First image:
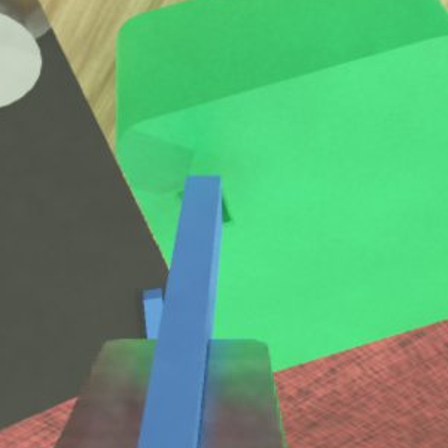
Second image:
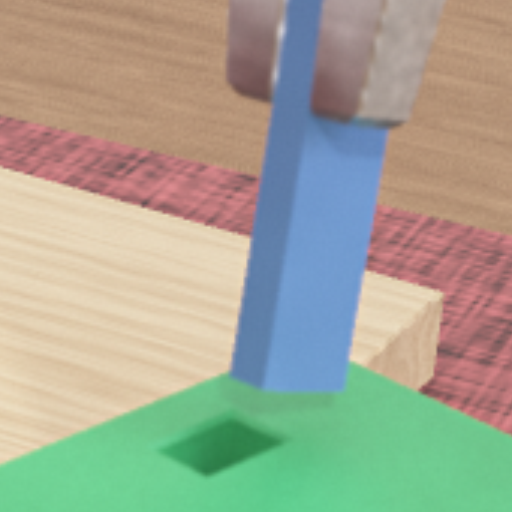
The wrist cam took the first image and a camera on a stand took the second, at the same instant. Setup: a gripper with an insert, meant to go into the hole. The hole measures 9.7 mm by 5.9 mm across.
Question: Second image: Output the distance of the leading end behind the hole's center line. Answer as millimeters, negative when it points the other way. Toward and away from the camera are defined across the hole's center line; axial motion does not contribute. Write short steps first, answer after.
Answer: The second image: leading end at x=286, y=384, hole at x=220, y=442
The first image: leading end at x=204, y=201, hole at x=205, y=209
Let g be the gap along the axis, d the offset away from the second image's camera, and s the offset to the right in the second image
s ≈ 4.9 mm
In the second image it looks 5.3 mm out along the axis: 0.89 g + 0.46 d - 0.01 s = 5.3
In the first image it looks -1.0 mm out along the axis: 0.79 g - 0.41 d - 0.46 s = -1.0
Solving: g = 3.8 mm, d = 4.3 mm
Final answer: 4.3

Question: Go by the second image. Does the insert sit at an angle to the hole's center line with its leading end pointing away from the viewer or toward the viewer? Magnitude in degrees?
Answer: toward, 16 deg

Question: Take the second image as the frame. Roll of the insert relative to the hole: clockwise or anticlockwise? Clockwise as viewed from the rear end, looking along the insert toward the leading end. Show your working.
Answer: Across its leading end, its midline runs from x=245, y=383 to x=326, y=385
Matched to the hole, that would run from x=253, y=386 to x=318, y=382
So it's rolled about 13° clockwise
Final answer: clockwise

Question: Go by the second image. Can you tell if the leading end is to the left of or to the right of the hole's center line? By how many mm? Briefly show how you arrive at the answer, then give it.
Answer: Leading end at x=286, y=384, hole at x=220, y=442
Gap along the axis ≈ 3.8 mm
Pushed straight in, it lands at x=282, y=425
Its miss has a component of 59.3 px to the right
Scale that way ≈ 12.12 px/mm
Offset = 59.3 / 12.12 = 4.9 mm
Final answer: right, 4.9 mm

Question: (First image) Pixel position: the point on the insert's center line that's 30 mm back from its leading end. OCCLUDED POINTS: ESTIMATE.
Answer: x=177, y=408

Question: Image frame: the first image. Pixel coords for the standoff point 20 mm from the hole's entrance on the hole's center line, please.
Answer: x=222, y=344

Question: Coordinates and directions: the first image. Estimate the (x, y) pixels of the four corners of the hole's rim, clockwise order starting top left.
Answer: x=177, y=194, x=216, y=183, x=231, y=223, x=194, y=234

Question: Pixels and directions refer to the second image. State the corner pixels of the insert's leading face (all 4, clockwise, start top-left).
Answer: x=228, y=376, x=308, y=378, x=343, y=392, x=263, y=390

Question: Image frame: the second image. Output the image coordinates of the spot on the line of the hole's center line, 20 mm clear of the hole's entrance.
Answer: x=242, y=217

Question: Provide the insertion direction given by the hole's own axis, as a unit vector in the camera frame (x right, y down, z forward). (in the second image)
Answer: [-0.10, 0.85, 0.51]

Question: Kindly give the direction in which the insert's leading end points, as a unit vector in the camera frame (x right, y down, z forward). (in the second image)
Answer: [-0.16, 0.96, 0.25]

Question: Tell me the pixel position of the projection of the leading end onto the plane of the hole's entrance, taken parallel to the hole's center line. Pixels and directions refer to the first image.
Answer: x=201, y=180

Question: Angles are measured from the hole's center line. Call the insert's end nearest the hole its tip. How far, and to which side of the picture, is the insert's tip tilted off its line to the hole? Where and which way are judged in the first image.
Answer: 10° to the right
